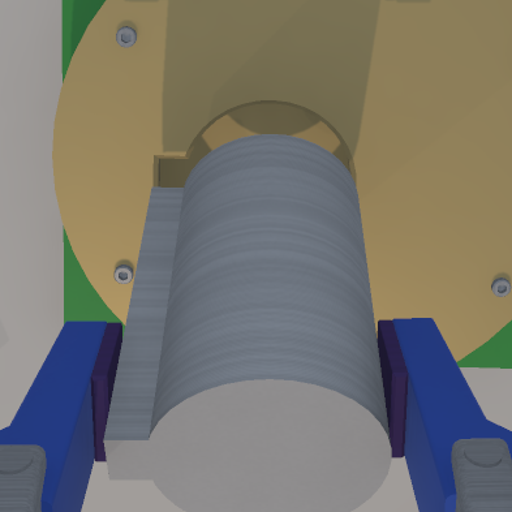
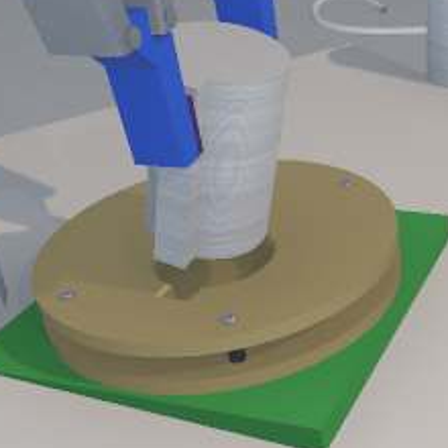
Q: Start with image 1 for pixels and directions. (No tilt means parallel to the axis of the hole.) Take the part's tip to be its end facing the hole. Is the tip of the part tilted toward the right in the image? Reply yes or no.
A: yes
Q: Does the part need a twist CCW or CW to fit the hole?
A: It needs a 3° twist CW.
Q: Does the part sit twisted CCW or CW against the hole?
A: It sits twisted 3° CCW.
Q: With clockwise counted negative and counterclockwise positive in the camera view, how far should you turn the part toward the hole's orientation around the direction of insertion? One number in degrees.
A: -3°
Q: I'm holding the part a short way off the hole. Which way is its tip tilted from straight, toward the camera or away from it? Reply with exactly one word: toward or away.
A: toward
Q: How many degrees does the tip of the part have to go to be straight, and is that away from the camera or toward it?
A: 17°, away from the camera
